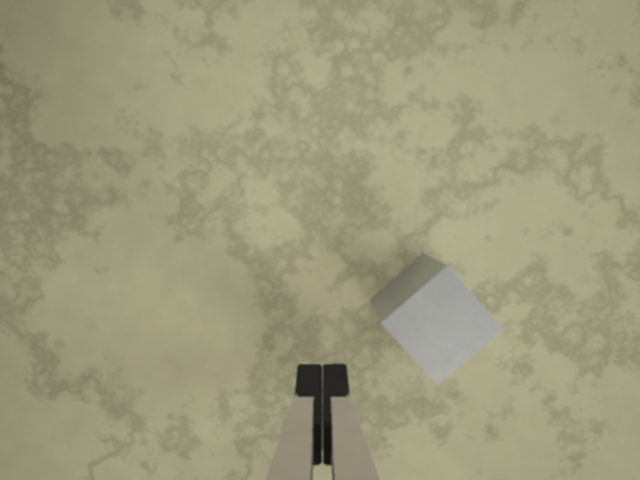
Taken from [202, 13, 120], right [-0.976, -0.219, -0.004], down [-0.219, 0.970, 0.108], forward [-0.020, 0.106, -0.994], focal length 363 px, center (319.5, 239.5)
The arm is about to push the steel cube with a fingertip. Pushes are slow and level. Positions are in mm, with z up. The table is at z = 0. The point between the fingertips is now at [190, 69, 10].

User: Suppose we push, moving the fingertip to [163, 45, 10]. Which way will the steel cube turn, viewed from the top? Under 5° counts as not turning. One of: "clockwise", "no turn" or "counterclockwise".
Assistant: counterclockwise

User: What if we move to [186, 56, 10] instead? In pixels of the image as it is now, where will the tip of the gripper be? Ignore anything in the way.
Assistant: [341, 347]

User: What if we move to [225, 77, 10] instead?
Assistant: [206, 381]
